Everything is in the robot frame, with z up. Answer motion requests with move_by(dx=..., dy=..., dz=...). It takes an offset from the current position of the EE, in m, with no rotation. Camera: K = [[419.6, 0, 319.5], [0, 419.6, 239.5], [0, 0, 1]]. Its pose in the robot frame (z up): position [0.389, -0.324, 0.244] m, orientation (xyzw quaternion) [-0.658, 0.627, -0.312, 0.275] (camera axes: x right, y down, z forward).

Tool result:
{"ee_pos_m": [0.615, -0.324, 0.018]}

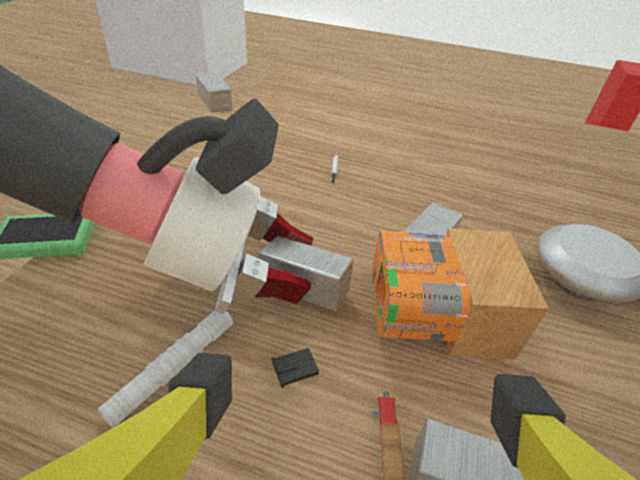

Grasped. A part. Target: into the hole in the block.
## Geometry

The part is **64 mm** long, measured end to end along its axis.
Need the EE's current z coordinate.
0.018
